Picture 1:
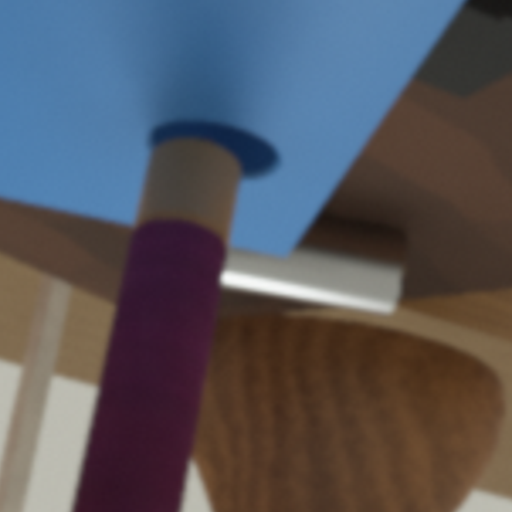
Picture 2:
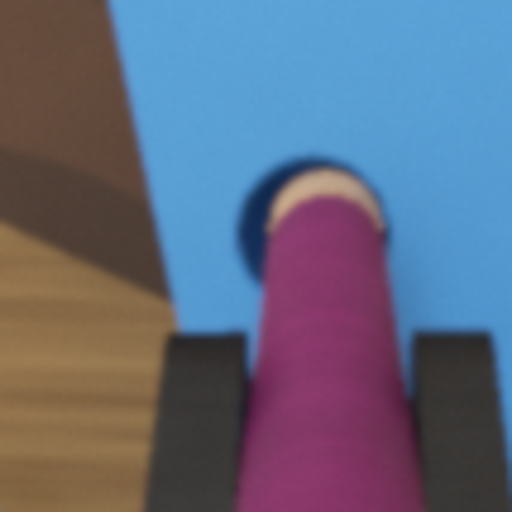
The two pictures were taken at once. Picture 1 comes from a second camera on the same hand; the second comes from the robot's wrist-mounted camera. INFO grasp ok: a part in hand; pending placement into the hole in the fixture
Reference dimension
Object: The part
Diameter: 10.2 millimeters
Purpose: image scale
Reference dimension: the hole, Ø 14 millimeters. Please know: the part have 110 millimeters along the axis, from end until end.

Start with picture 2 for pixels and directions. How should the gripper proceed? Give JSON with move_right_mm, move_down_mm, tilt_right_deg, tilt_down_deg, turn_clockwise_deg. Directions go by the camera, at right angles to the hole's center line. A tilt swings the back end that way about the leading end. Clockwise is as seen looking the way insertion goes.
{"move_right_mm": -1.3, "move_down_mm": 1.1, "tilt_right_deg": -4, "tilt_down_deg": -11, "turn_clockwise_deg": 0}
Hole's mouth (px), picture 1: (212, 151)
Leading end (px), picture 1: (196, 160)
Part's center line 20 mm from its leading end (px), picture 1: (164, 320)
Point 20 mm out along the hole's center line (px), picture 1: (179, 326)
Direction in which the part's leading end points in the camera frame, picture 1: [0.19, -0.86, 0.47]
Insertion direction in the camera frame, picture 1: [0.19, -0.94, 0.28]
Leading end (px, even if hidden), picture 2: (326, 223)
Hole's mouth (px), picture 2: (312, 234)
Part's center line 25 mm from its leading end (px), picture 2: (327, 291)
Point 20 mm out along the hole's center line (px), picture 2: (295, 240)
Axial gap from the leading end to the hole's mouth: 1 mm
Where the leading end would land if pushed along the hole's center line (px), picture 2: (327, 223)
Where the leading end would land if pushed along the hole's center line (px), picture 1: (197, 151)
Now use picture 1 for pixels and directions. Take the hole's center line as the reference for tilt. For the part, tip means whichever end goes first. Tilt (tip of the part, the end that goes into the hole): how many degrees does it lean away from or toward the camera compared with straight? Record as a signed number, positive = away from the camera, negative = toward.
12°
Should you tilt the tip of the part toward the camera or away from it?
toward
